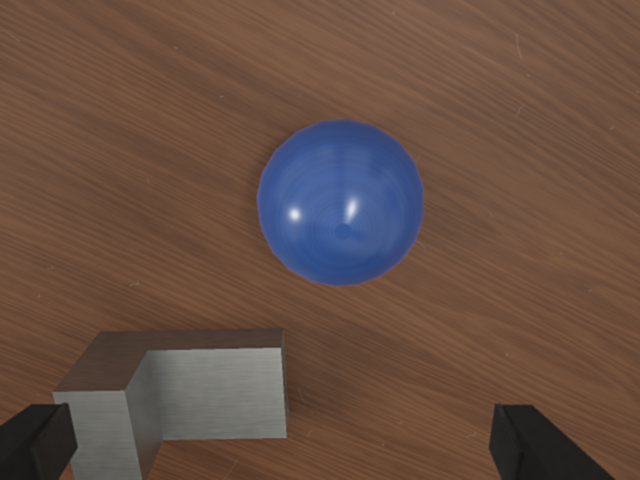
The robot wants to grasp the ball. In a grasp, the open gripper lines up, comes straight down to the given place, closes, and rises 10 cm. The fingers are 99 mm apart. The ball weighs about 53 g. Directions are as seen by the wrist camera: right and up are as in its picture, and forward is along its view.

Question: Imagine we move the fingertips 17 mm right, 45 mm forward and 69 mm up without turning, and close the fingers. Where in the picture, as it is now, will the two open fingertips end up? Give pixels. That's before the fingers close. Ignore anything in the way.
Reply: [191, 162] and [495, 161]

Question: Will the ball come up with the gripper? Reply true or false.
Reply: true

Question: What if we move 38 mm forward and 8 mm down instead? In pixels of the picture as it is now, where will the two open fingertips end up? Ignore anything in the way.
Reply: [132, 406] and [450, 406]

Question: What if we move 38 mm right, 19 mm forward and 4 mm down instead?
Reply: [245, 414] and [608, 415]
